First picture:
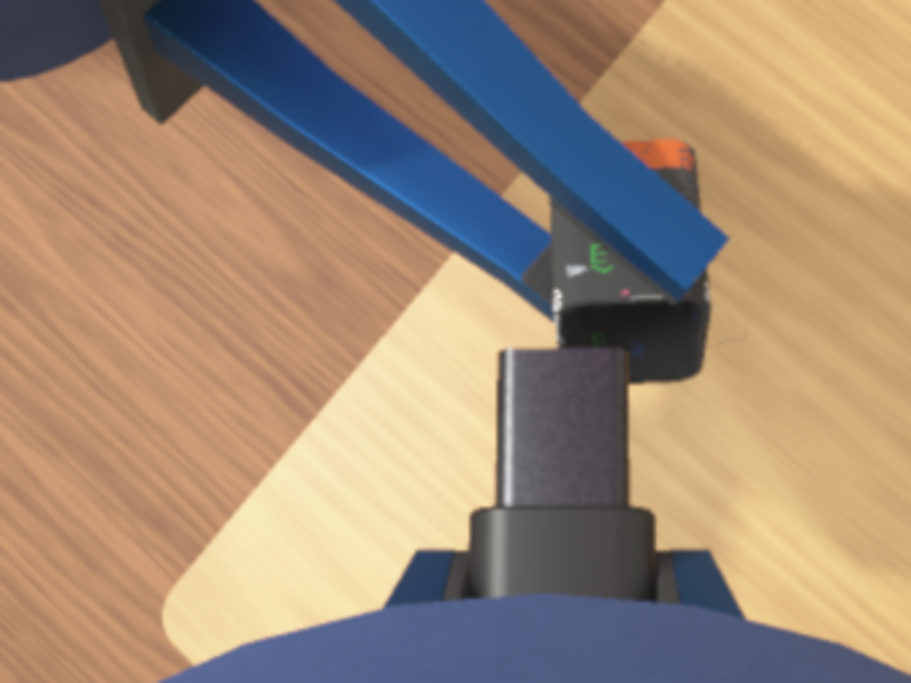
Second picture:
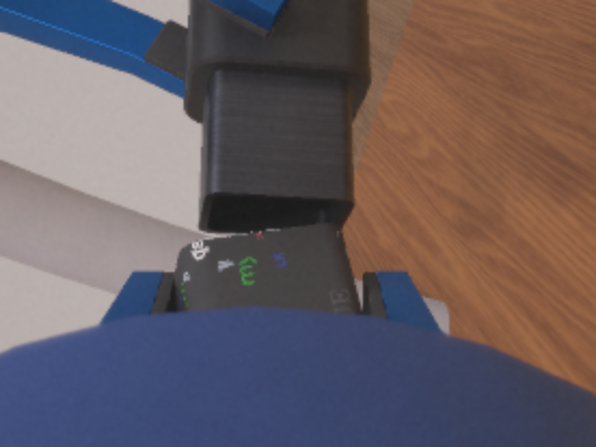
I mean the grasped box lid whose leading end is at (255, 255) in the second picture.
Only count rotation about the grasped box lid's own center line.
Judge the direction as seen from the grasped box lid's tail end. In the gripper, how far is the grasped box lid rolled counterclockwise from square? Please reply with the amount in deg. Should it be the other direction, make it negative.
-10
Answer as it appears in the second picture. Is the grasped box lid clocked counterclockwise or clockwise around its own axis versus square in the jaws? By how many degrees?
10 degrees clockwise
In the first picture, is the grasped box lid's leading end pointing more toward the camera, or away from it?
toward
